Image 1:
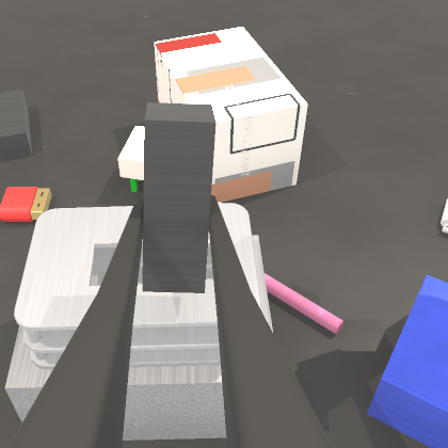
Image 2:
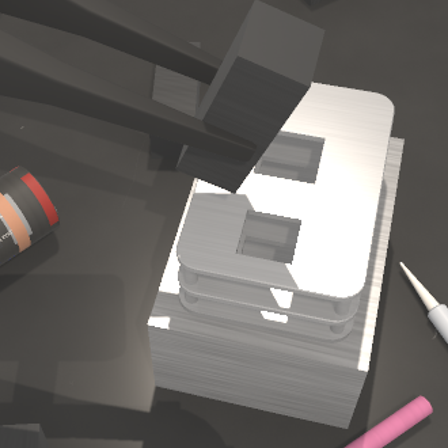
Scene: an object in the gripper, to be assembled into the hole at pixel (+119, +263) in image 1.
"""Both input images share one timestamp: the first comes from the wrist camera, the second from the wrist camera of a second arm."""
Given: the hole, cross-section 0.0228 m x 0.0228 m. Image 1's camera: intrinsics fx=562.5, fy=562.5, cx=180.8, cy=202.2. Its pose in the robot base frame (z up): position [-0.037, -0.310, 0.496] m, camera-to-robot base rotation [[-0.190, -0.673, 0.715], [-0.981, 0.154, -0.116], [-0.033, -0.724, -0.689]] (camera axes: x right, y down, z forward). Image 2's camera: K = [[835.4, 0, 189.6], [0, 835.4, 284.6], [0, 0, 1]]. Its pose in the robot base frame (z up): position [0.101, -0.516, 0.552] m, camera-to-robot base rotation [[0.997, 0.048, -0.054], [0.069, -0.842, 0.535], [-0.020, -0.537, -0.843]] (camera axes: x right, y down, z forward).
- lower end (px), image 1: (173, 276)
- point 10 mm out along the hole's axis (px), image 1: (116, 247)
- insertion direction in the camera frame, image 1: [0.03, 0.72, 0.69]
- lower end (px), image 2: (213, 156)
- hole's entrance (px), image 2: (289, 155)
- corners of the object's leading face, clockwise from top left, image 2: (192, 119), (249, 143), (235, 194), (175, 169)
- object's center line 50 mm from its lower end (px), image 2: (267, 66)
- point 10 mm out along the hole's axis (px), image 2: (291, 136)
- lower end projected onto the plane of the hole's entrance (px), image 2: (213, 192)
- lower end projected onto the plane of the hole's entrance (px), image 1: (175, 307)
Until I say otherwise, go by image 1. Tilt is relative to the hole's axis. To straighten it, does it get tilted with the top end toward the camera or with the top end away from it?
Top toward
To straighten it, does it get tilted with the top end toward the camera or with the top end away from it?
Top toward
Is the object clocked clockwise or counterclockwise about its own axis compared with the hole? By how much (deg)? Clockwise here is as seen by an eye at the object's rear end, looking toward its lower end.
0°
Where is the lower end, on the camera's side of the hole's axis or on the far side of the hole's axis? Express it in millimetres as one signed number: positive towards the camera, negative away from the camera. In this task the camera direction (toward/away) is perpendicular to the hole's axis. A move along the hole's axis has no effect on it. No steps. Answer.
26.2
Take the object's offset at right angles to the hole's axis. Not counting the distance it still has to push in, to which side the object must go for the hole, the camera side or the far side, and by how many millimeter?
To the far side, 26.2 mm.
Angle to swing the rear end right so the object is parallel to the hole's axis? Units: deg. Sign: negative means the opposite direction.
-7
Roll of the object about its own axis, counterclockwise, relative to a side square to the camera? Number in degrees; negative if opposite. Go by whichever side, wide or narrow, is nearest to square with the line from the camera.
1
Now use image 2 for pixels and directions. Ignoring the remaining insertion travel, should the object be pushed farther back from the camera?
Yes.
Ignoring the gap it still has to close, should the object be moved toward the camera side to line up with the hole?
No
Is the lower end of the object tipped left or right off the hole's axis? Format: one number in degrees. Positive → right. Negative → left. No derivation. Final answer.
-19
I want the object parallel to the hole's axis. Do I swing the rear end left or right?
left
